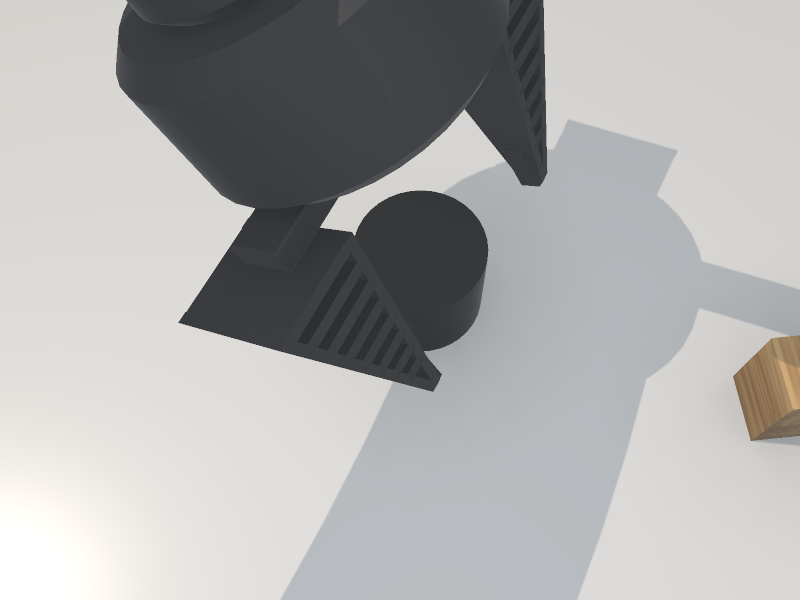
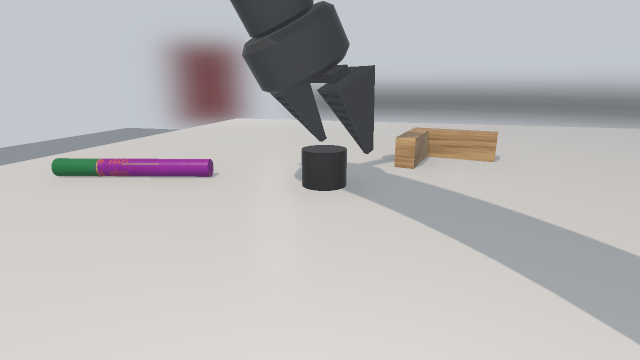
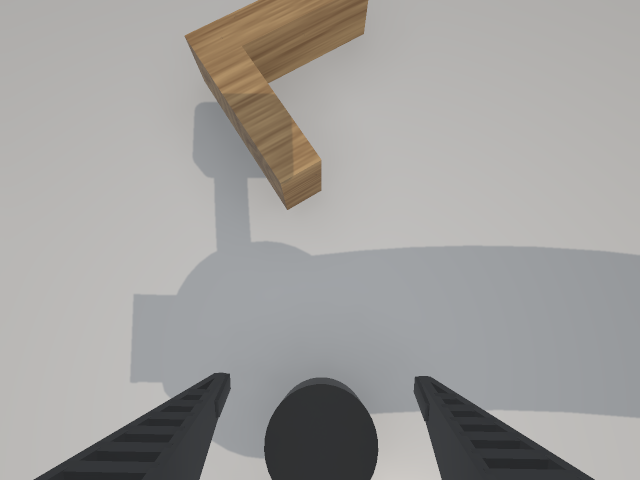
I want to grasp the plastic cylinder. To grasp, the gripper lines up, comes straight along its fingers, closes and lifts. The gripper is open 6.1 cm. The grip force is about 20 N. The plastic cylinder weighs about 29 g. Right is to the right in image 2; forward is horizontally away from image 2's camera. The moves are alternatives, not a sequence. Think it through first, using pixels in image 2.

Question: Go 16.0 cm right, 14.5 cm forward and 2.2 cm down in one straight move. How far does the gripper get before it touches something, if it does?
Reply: Path of the gripper's tip: (343, 145) to (465, 142)
Height above the table: 3.1 cm to 0.9 cm
After 13.6 cm, a finger hits the L-shaped block at (412, 137).
Answer: About 13.6 cm

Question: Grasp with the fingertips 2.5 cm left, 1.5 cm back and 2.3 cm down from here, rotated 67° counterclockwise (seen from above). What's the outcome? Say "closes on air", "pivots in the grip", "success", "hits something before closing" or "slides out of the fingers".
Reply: Open fingertips: (275, 177) and (350, 174)
Their height above the table: 0.8 cm
Way in: clear.
The fingers overlap it by 2.6 cm from their tips.
Width at the pads: 3.5 cm
Once gripped, the pads press on it about 5° from head-on.
Weight: about 29 g
Center of mass: (324, 166)
The pads can hold that.
Answer: success

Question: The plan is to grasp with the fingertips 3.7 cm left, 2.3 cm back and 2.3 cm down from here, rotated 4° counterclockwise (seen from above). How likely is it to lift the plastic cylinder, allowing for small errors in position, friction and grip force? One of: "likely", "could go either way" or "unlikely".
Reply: Open fingertips: (280, 171) and (320, 187)
Their height above the table: 0.9 cm
Way in: clear.
Between the pads: nothing. They close 0.4 cm to the side of it.
Answer: unlikely
